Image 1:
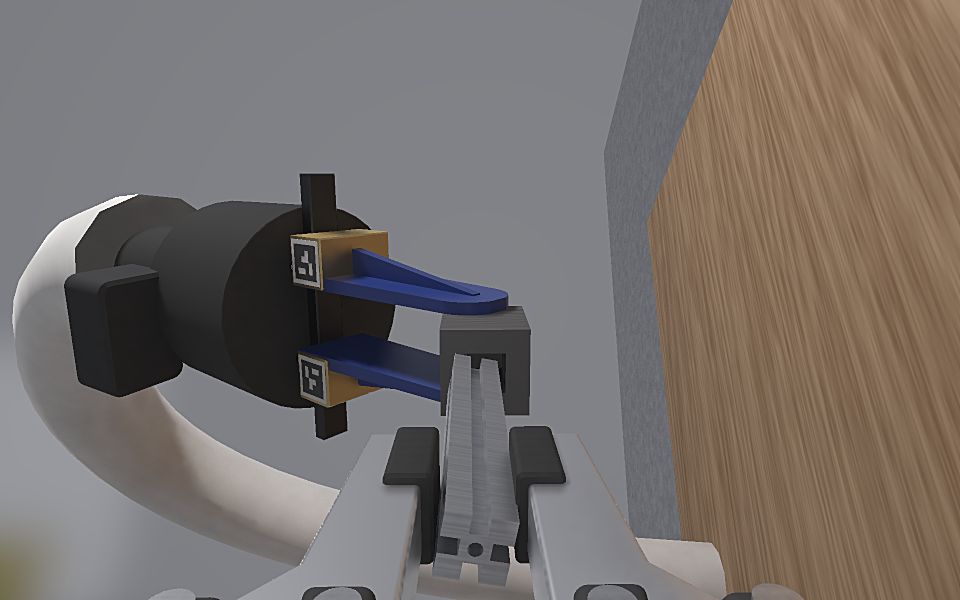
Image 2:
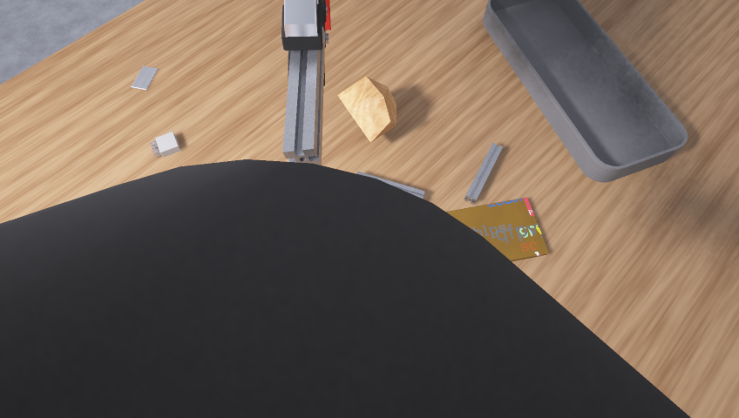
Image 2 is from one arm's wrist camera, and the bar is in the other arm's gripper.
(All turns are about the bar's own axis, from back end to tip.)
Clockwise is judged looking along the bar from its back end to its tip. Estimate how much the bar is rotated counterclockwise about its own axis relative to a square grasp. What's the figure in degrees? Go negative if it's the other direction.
-11
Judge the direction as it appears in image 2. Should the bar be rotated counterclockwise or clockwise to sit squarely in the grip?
clockwise
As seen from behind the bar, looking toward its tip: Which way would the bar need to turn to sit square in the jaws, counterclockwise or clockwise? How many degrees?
counterclockwise, 11 deg
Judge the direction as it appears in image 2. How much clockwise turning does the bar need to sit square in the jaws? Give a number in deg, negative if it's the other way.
+11
